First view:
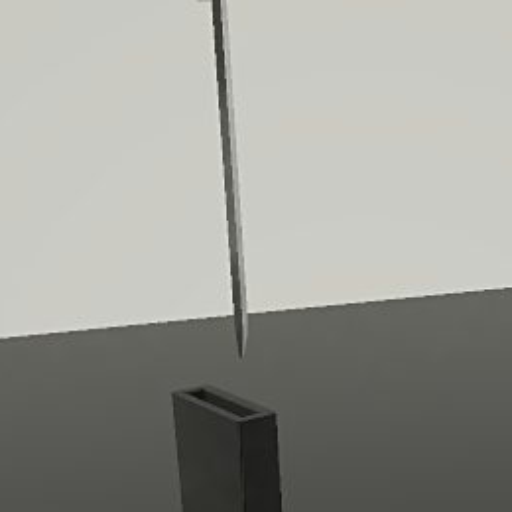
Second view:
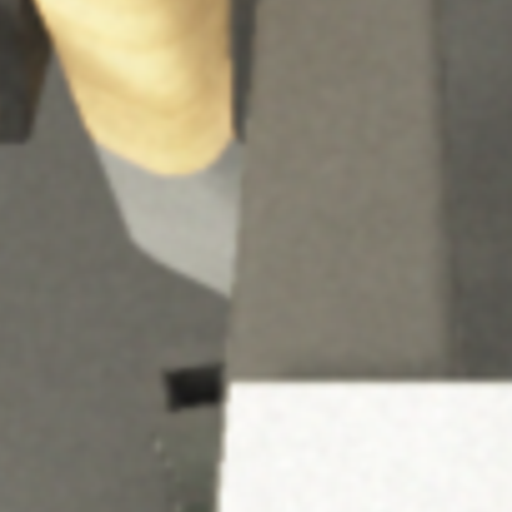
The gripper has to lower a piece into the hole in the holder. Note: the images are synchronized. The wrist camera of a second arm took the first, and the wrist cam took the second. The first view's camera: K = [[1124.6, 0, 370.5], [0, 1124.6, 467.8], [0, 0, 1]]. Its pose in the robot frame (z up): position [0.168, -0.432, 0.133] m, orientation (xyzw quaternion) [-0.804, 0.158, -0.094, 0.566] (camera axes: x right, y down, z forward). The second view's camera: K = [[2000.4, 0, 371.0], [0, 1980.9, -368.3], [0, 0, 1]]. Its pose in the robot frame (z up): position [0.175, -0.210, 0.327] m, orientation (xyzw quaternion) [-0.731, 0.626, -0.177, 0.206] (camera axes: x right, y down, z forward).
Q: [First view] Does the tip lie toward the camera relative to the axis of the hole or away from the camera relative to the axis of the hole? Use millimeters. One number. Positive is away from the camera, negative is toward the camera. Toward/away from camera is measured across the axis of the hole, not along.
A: +8.4
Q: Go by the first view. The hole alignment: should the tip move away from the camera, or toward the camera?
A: Toward
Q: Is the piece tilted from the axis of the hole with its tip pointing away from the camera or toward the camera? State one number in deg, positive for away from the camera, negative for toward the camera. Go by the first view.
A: 0
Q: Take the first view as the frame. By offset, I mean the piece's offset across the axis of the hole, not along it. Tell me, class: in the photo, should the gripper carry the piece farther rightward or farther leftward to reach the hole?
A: It should carry it farther leftward.
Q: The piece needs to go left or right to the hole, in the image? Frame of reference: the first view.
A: Left
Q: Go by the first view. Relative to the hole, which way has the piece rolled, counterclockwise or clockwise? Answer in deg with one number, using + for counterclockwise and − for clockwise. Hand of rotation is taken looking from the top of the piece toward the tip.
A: -33
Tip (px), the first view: (243, 346)
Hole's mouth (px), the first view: (222, 402)
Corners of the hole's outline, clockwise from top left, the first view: (185, 392), (203, 388), (261, 412), (242, 416)
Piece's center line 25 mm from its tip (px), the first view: (235, 238)
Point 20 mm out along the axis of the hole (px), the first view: (215, 315)
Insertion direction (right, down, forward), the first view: [0.03, 0.94, 0.34]
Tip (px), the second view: (222, 288)
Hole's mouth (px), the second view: (269, 376)
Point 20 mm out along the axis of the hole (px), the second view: (261, 342)
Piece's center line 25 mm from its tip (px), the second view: (208, 236)
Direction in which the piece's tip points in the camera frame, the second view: [0.00, 0.52, 0.85]
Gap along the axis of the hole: 10.6 mm
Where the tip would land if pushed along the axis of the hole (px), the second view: (227, 308)
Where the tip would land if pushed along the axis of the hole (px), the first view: (246, 390)
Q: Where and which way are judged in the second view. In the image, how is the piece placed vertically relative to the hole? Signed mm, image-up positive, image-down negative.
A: +8.5 mm
